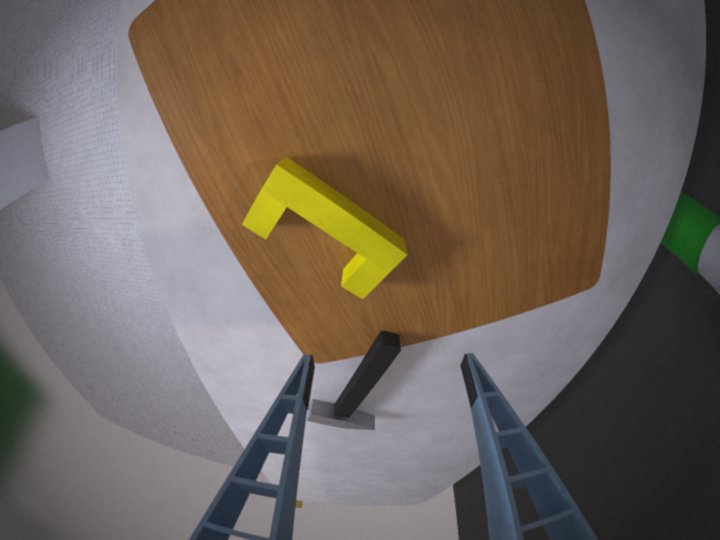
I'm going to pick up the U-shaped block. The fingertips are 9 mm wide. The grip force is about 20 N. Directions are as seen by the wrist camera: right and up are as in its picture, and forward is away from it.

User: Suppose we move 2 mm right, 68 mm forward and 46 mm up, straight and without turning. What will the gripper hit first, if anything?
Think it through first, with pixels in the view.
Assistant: Path of the gripper's tip: [389, 362] to [382, 262]
Height above the table: 107 mm to 25 mm
Nothing is in the way.
Answer: Nothing

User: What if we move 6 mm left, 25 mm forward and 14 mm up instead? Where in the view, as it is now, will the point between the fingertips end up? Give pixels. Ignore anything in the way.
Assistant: [373, 322]

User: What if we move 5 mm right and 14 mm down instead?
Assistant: [399, 389]

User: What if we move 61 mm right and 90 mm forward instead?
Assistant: [454, 322]

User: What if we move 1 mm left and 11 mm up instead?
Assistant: [388, 339]
